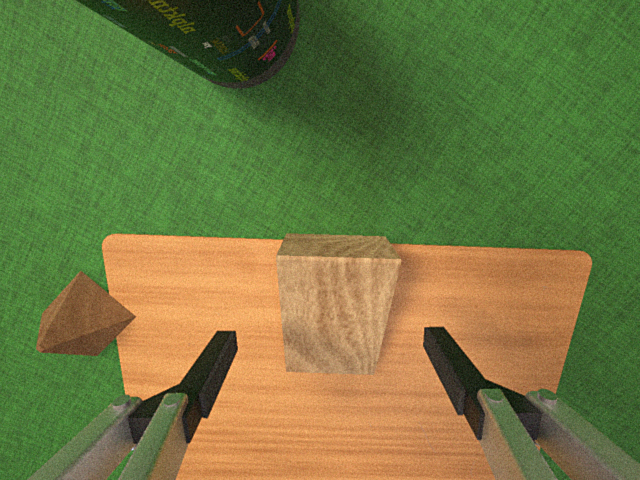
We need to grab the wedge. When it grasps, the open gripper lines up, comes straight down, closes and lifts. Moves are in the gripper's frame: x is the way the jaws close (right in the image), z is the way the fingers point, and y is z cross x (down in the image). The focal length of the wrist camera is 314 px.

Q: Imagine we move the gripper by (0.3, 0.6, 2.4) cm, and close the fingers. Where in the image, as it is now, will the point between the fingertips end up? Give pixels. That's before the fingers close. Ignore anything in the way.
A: (336, 321)

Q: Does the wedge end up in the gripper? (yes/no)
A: no
